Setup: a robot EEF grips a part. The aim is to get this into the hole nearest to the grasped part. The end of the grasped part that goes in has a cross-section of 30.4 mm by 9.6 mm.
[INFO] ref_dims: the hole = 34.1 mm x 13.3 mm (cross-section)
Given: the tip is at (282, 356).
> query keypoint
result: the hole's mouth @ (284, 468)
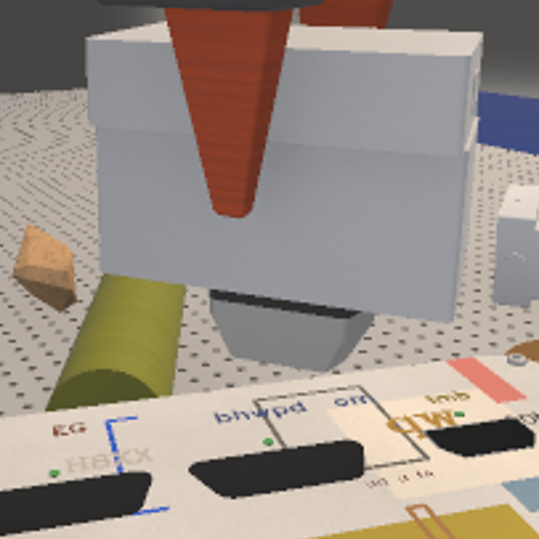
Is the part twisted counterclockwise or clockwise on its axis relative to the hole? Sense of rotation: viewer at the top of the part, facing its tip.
clockwise
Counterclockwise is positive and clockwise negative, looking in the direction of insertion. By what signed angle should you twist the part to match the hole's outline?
+34°
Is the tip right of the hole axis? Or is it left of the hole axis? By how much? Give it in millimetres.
left, 0.4 mm
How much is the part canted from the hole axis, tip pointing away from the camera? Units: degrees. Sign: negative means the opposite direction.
3
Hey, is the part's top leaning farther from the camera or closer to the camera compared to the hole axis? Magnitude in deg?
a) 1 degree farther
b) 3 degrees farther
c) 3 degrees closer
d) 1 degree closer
c
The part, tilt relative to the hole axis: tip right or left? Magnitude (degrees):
left, 2 degrees
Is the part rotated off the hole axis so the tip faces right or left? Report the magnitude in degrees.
left, 2 degrees
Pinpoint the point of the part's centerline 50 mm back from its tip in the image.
(291, 75)
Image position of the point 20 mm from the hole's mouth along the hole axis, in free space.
(284, 367)
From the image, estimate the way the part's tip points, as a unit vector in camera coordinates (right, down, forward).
[-0.01, 0.97, 0.26]
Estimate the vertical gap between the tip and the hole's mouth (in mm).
21.9 mm
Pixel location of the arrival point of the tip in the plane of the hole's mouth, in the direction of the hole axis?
(282, 468)
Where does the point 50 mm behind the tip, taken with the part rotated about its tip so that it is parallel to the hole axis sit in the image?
(282, 73)
